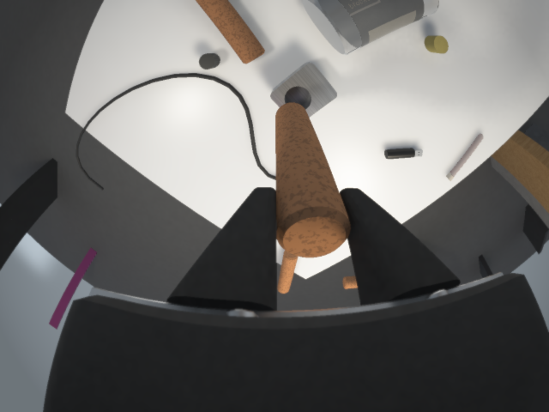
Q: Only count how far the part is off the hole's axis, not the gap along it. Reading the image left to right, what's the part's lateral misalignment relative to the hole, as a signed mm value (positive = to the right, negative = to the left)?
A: -6 mm
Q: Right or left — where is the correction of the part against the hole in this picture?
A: Right
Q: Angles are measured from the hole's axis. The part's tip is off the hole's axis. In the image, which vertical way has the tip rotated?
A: Up
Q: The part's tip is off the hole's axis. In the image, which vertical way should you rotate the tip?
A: Down
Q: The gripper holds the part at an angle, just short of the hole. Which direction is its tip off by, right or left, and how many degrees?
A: Left, 3 degrees
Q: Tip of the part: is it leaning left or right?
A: Left.
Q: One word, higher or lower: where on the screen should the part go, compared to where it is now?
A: higher
